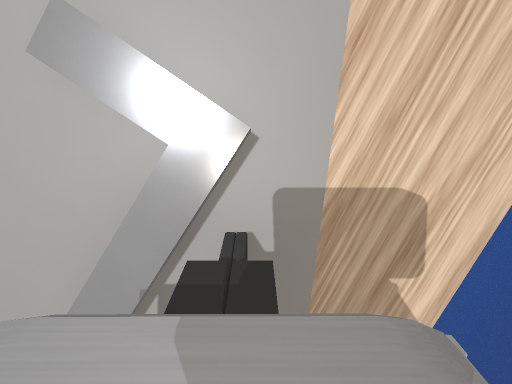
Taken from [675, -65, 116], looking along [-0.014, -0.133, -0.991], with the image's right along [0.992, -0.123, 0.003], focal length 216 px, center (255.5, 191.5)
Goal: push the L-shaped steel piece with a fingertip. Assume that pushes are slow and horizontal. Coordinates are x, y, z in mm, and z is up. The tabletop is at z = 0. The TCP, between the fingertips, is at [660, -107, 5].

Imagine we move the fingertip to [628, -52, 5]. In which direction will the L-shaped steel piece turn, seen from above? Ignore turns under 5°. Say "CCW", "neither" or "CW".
CCW

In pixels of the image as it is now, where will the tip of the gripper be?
[158, 149]

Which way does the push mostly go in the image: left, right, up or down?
up

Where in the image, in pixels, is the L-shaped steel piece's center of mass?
[144, 179]

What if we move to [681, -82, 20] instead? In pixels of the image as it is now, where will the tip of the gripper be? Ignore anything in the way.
[271, 200]
